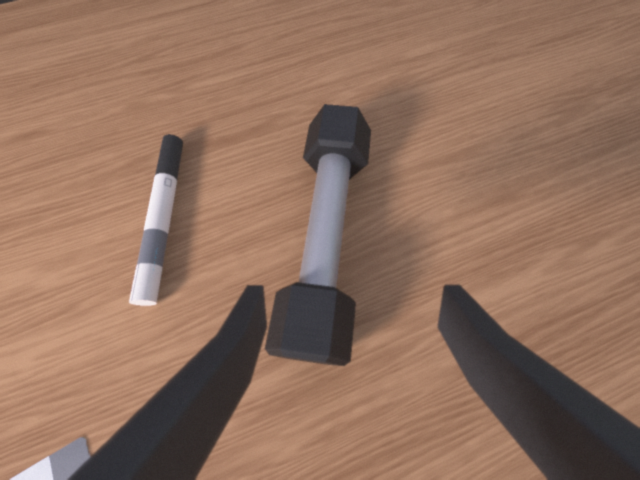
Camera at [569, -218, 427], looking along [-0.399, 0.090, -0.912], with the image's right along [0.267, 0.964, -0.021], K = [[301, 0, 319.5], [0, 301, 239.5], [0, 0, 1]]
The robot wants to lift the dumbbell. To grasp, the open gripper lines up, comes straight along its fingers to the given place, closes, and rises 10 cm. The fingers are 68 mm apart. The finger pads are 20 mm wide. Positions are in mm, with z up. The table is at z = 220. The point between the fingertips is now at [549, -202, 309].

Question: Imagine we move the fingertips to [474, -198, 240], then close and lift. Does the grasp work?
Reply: Yes
